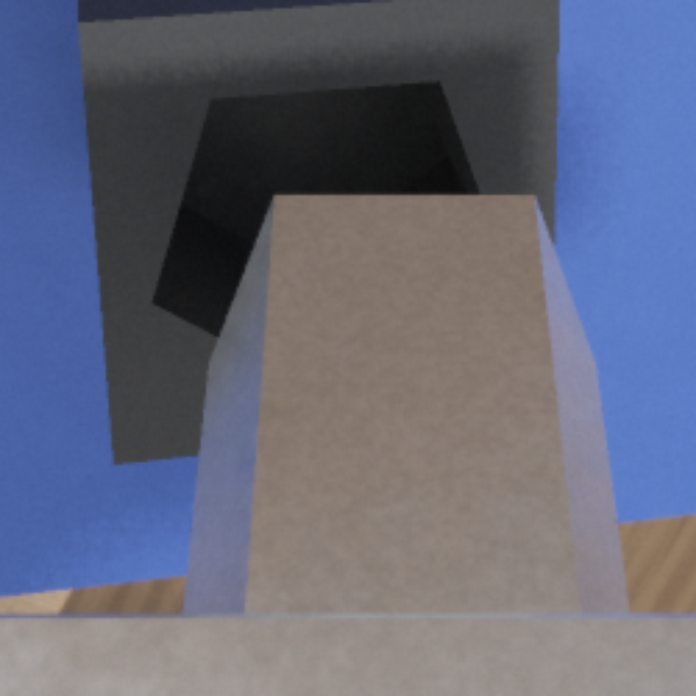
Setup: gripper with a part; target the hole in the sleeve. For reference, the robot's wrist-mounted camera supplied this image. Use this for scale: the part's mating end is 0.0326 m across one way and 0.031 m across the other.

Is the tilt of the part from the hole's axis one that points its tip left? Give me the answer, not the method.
No
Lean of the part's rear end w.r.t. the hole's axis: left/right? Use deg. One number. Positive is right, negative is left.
-14
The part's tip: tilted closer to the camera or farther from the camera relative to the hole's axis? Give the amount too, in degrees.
Closer, 14°
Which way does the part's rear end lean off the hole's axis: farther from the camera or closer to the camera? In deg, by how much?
Farther, 14°
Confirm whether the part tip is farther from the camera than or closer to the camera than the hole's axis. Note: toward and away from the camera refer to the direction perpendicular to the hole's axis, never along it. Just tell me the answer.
Farther
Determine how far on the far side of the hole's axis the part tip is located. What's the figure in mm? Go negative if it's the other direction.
1
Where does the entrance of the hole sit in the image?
(330, 233)
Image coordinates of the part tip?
(402, 319)
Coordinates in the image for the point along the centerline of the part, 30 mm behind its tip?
(408, 642)
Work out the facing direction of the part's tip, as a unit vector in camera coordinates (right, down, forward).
[0.00, -0.60, 0.80]
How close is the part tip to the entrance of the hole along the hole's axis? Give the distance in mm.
16 mm
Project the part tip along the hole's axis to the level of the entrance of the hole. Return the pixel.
(370, 234)
